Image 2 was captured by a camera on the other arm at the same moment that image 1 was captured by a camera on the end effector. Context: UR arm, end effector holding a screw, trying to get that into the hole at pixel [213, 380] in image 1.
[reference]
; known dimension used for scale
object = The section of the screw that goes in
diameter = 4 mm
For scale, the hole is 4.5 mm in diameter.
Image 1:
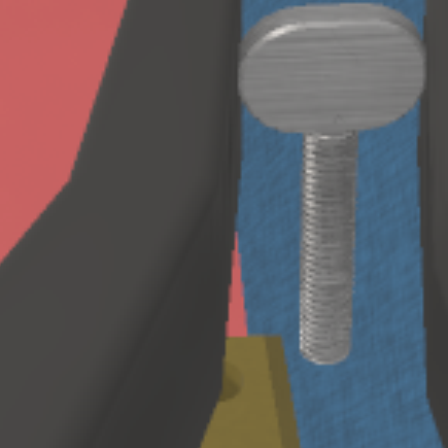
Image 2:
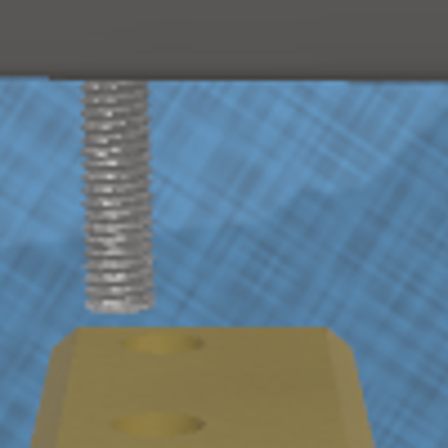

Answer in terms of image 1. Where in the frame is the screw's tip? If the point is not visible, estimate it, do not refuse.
[324, 348]
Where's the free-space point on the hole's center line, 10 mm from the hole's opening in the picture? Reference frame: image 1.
[212, 277]
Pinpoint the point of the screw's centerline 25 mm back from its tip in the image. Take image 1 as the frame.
[332, 73]
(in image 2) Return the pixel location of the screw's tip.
[120, 306]
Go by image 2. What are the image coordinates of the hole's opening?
[162, 343]
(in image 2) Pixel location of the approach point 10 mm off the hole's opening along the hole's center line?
[161, 152]
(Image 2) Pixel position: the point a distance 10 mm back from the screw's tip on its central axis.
[115, 125]
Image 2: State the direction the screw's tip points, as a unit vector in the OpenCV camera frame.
[0.02, 0.97, 0.24]
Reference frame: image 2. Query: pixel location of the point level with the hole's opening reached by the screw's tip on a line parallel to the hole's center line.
[120, 309]
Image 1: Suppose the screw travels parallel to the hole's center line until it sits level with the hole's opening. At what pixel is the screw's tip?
[324, 349]
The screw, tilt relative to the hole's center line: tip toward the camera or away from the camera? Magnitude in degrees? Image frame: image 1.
Toward, 1°
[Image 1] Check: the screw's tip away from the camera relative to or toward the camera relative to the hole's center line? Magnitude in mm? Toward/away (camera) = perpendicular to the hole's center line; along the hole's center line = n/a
Away, 3.4 mm
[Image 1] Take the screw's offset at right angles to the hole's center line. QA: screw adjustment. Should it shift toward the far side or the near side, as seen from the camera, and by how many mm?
Near side, 3.4 mm
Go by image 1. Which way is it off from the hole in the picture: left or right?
Right
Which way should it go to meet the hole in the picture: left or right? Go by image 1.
Left
